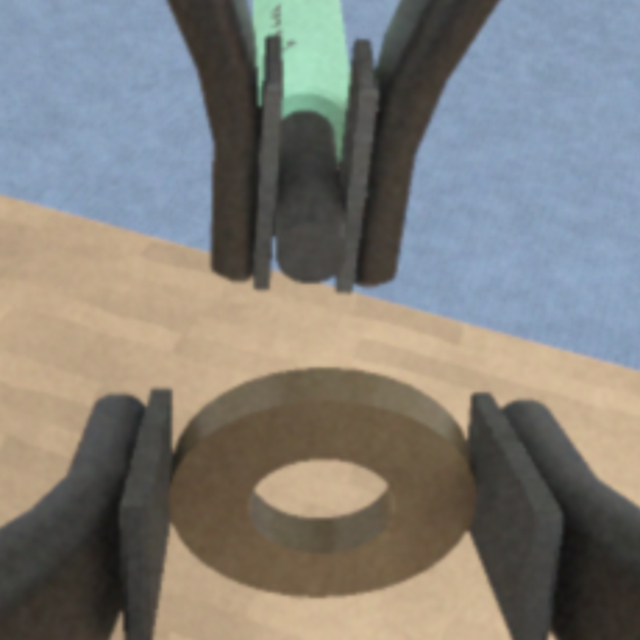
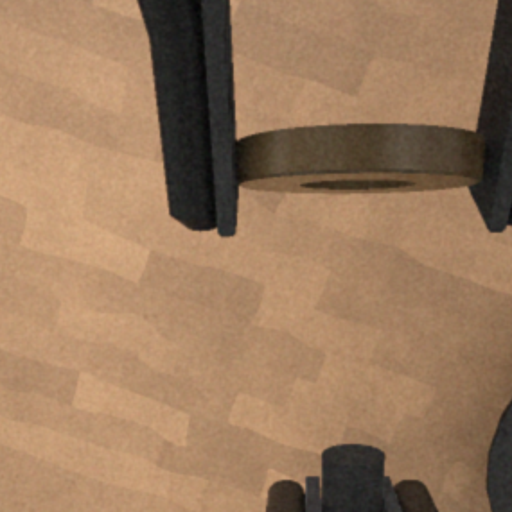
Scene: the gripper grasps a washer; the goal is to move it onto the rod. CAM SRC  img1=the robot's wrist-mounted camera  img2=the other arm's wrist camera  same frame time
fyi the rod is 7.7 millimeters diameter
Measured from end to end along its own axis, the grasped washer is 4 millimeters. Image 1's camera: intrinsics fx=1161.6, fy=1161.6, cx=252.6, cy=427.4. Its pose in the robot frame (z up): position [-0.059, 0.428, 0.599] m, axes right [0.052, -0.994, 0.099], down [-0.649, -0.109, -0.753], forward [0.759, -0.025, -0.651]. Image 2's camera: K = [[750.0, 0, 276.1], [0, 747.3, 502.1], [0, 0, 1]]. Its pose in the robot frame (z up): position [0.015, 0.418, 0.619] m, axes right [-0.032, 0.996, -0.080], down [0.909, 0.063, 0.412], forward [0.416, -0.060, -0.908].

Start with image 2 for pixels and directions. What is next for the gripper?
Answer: Swing the washer's back end 5.6 degrees to the near side, pivoting on its leading end. Move the washer 3 mm to the near side. Then guide it straight on.
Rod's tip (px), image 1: [311, 254]
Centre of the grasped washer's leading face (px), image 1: [320, 472]
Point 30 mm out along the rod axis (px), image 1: [322, 442]
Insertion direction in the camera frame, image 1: [0.01, -0.66, 0.75]
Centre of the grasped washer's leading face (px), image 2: [357, 184]
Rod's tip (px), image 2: [353, 454]
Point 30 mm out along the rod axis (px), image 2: [361, 187]
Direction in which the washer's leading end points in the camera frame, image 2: [0.01, 0.95, 0.32]
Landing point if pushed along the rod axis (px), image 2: [350, 444]
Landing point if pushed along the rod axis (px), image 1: [309, 281]
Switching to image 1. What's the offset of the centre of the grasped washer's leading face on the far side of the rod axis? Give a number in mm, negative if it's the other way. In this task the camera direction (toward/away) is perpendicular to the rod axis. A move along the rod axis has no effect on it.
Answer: +3
